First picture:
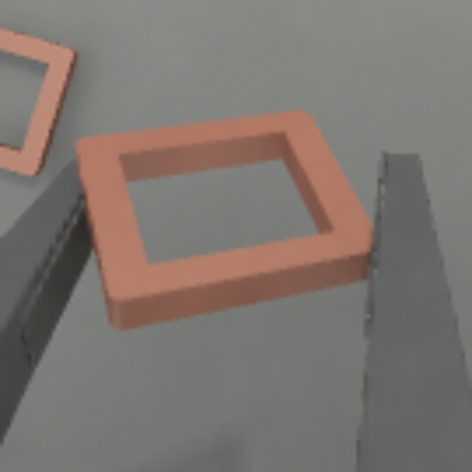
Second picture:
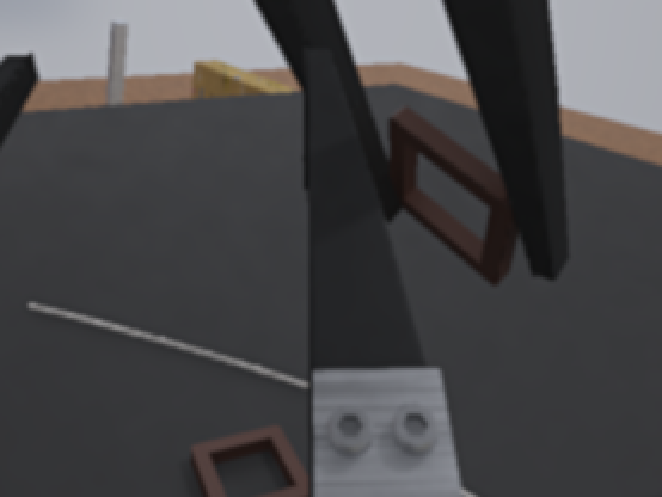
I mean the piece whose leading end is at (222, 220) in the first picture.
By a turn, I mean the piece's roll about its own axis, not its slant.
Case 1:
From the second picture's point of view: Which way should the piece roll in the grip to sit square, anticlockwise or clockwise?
anticlockwise
